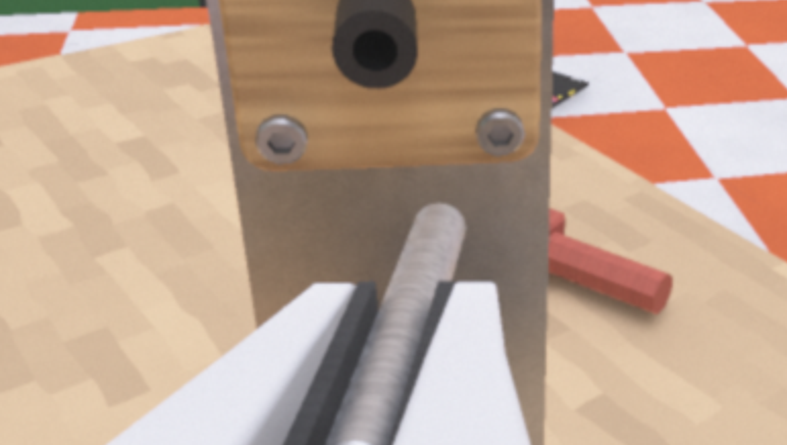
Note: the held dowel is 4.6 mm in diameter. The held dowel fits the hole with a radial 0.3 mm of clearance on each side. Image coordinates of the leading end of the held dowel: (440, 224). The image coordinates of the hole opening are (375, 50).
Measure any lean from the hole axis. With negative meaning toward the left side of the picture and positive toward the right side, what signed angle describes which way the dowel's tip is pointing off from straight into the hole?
+10°
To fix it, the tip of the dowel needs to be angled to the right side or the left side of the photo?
It needs to be angled to the left side.
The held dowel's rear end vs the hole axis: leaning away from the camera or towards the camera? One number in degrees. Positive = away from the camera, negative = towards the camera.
-8
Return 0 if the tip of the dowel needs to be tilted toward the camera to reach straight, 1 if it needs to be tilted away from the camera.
0
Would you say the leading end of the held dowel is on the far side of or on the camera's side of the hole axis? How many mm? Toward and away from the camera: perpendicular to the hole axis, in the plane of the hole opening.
Far side, 3 mm
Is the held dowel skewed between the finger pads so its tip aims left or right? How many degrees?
0 degrees
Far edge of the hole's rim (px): (375, 71)
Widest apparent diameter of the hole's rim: 46 px
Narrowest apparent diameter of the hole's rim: 41 px
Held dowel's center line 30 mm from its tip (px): (379, 406)
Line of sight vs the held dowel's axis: 24 degrees
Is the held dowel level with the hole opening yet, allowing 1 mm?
No
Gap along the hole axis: 33 mm
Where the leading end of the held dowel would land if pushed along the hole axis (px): (429, 77)
